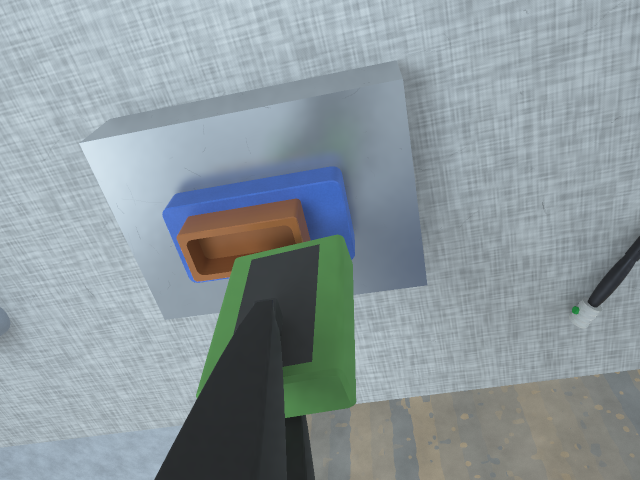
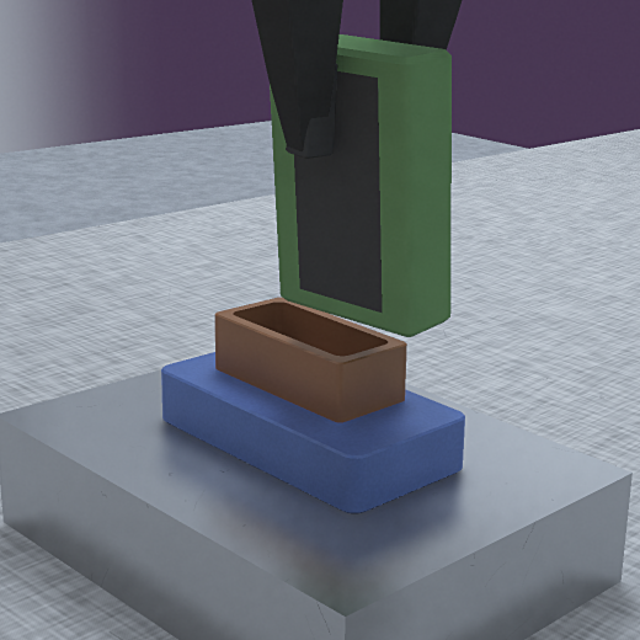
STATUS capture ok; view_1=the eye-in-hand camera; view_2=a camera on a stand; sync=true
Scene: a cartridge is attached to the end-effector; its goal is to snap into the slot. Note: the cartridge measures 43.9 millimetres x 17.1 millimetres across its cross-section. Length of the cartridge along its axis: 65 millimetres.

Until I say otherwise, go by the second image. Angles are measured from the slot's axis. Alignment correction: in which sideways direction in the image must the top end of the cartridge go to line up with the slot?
Right
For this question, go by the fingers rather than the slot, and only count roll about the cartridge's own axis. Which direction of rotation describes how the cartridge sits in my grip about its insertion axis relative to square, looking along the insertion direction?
Counterclockwise
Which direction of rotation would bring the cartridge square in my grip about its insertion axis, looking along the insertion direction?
Clockwise
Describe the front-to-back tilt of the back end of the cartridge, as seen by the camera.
Leaning toward the camera
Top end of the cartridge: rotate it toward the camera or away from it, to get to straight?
Away
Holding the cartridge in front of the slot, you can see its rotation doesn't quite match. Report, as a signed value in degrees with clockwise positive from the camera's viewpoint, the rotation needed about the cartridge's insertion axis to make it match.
+5 degrees
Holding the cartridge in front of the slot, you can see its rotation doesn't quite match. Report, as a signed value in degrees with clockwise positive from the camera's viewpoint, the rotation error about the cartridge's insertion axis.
-5 degrees
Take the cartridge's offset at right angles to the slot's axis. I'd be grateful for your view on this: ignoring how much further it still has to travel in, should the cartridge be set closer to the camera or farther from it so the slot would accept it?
farther
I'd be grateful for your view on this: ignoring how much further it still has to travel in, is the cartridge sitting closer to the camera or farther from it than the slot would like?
closer
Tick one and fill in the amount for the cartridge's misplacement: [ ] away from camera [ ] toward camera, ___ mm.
Toward camera, 17 mm
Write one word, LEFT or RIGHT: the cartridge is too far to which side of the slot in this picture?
RIGHT
